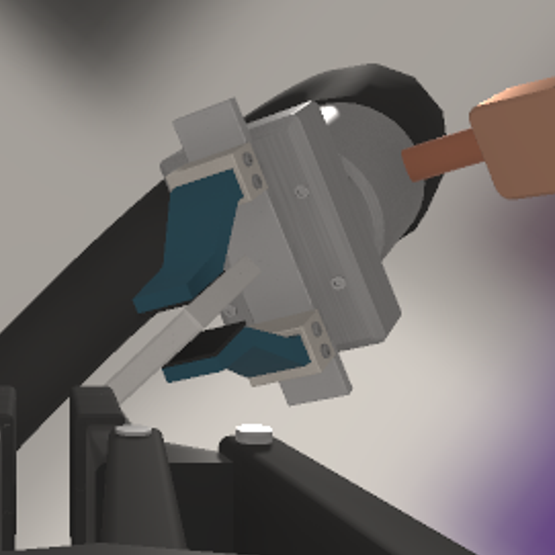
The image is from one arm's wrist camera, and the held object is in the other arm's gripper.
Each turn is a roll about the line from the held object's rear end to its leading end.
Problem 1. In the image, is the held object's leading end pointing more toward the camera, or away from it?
toward
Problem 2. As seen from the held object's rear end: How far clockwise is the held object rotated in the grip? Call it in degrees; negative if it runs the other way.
25
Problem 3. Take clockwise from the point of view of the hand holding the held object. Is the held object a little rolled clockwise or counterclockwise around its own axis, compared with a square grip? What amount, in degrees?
25° clockwise
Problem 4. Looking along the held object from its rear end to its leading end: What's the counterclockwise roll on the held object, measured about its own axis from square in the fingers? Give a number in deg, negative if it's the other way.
-25
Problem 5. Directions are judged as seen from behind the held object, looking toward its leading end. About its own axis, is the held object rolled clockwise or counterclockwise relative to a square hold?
clockwise
